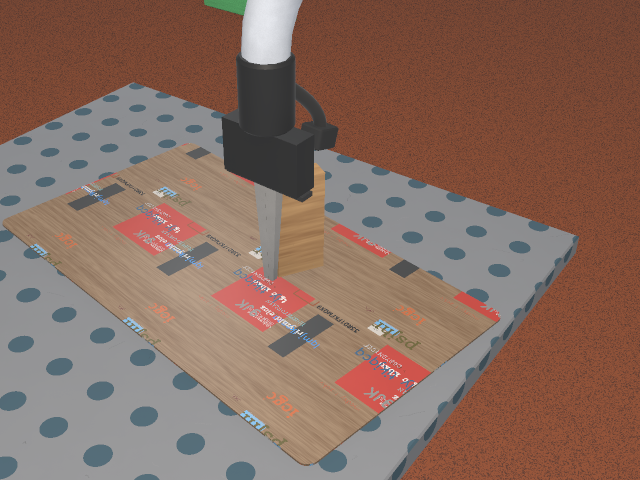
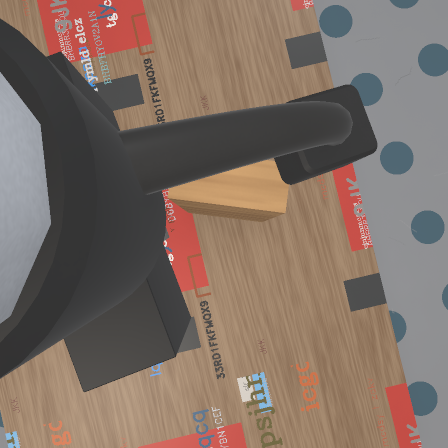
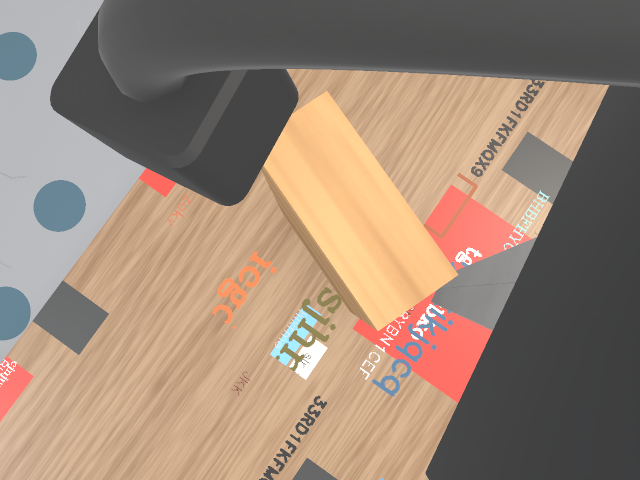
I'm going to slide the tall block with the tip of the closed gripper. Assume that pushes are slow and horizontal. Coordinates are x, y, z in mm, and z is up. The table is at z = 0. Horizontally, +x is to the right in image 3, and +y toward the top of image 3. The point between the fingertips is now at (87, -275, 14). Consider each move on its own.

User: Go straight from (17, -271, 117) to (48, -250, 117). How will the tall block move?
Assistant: It starts to tip over.

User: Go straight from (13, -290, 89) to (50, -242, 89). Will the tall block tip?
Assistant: Yes

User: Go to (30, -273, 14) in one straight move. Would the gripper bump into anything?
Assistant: Yes.

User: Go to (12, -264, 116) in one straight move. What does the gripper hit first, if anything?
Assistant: The tall block
